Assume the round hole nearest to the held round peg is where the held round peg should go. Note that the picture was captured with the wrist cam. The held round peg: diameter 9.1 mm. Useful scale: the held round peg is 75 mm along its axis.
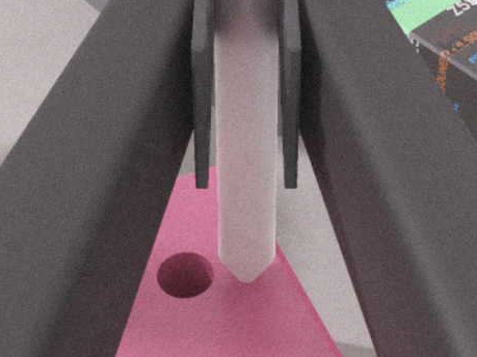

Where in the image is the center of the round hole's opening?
[185, 274]
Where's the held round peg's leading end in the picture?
[246, 276]
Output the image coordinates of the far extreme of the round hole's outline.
[184, 252]
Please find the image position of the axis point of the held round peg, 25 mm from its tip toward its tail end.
[246, 157]
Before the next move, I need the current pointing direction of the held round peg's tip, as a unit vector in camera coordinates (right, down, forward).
[0.00, 0.86, 0.52]
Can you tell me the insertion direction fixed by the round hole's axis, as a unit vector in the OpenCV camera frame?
[0.02, 0.80, 0.60]
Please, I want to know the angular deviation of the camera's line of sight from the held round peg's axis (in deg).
44°
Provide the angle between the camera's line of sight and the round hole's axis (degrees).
39°
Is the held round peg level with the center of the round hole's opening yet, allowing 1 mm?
yes
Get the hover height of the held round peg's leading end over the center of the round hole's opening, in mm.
0 mm
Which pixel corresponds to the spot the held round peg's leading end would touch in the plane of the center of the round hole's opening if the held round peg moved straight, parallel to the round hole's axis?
[246, 277]
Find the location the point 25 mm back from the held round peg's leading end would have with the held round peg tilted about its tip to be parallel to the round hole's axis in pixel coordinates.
[243, 169]
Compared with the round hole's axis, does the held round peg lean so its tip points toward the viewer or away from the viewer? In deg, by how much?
toward, 6°
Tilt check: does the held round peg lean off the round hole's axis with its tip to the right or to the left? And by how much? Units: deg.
left, 1°
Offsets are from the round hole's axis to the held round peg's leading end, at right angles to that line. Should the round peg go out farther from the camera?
Yes
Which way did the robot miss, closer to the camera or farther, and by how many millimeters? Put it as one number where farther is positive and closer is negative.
-1 mm
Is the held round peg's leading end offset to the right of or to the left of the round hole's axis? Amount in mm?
right, 10 mm
